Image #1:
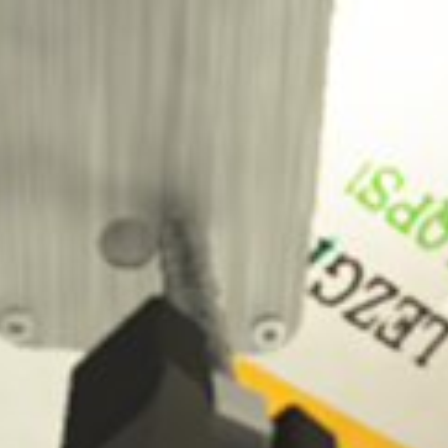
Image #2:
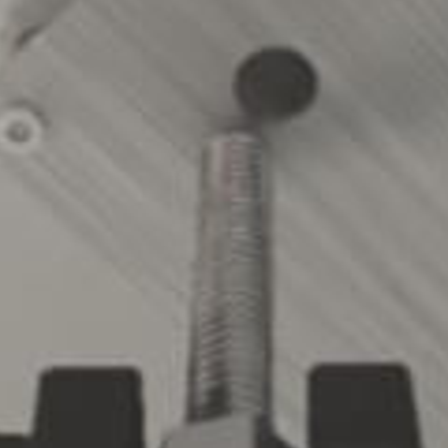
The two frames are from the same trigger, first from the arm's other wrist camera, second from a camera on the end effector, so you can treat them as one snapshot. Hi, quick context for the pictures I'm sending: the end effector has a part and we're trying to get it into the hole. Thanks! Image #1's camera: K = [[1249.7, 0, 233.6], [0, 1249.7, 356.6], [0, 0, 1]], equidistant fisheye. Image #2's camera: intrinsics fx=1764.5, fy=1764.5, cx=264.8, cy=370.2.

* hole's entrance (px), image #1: (127, 244)
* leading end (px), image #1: (182, 234)
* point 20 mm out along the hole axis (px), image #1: (121, 314)
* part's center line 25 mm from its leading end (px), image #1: (195, 319)
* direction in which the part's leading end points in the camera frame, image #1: [-0.10, -0.53, 0.84]
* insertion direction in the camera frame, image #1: [-0.03, -0.57, 0.82]
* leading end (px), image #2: (236, 162)
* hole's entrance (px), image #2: (276, 85)
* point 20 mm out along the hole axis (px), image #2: (283, 178)
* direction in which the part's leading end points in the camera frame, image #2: [0.00, -0.63, 0.78]
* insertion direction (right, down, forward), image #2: [-0.03, -0.57, 0.82]
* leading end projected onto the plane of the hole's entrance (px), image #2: (236, 153)
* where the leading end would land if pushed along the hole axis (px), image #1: (182, 228)
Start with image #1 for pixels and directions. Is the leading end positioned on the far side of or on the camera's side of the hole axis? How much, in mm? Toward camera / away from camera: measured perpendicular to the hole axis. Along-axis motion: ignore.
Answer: camera's side, 3 mm
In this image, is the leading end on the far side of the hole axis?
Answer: no
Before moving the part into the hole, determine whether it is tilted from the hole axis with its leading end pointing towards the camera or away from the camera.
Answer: away
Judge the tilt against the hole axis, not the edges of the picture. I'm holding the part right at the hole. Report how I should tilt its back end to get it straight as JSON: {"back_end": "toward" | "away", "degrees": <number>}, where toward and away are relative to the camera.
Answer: {"back_end": "away", "degrees": 2}
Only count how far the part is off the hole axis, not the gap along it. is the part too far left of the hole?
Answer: no
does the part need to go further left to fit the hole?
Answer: yes
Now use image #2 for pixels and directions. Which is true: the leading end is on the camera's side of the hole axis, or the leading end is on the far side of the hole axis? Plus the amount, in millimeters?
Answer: far side, 8 mm
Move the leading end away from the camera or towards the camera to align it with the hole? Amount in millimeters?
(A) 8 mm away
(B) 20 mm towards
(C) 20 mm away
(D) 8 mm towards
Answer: D
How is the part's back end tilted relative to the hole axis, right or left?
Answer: left
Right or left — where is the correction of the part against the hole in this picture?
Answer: Right
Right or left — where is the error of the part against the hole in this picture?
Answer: Left
